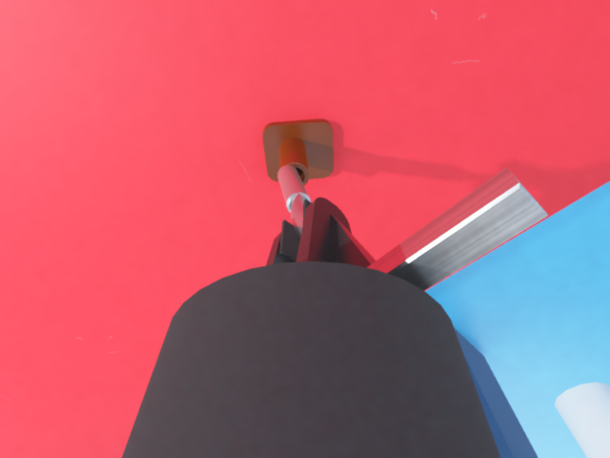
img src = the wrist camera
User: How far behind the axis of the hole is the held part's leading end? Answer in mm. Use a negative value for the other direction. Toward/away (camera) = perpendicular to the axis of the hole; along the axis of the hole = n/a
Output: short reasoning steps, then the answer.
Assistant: Leading end at (287, 174), hole at (294, 176)
Gap along the axis ≈ 3.1 mm
Pushed straight in, it lands at (287, 171)
Its miss has a component of 5.6 px toward the viewer
Scale that way ≈ 1.86 px/mm
Offset = 5.6 / 1.86 = 3.0 mm
=> -3.0

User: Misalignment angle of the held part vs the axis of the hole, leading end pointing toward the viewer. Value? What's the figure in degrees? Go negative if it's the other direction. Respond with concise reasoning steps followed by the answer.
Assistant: Leading end at (287, 174)
30 mm back along its center line: (296, 198)
If it were straight, that would be at (288, 207)
The difference has a component of 8.0 px toward the viewer
At about 2.1 px/mm, that's 8.0 / 2.1 = 3.8 mm
Its back end leans asin(3.8 / 30) = 7° that way, so its leading end points away from the viewer
=> -7

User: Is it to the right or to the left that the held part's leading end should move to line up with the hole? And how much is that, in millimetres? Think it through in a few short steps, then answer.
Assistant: Leading end at (287, 174), hole at (294, 176)
Gap along the axis ≈ 3.1 mm
Pushed straight in, it lands at (287, 171)
Its miss has a component of 7.0 px to the left
Scale that way ≈ 2.04 px/mm
Offset = 7.0 / 2.04 = 3.4 mm
=> 3.4 mm right
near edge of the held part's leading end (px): (286, 166)
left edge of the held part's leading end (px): (279, 175)
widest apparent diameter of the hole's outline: 21 px
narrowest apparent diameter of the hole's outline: 18 px
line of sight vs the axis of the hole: 27 degrees
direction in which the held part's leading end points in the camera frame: [-0.18, -0.48, 0.86]
